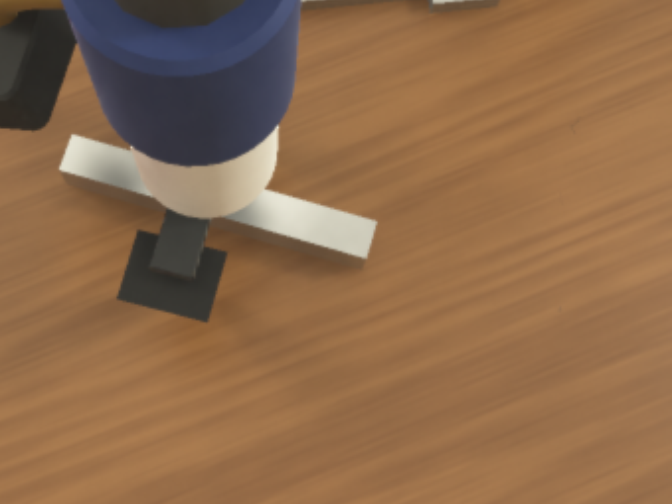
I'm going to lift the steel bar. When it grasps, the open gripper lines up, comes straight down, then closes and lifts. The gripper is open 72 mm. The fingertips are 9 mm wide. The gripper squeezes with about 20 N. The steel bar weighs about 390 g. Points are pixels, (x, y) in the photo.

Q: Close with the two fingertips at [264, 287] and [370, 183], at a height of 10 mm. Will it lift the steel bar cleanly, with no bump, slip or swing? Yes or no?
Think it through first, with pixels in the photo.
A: Way in: clear.
The fingers overlap it by 8 mm from their tips.
Width at the pads: 25 mm
Once gripped, the pads press on it about 15° from head-on.
Weight: about 390 g
Center of mass: [217, 202], 51 mm horizontally from the middle of where it's gripped
That's more twist than the pads can resist.
Answer: No
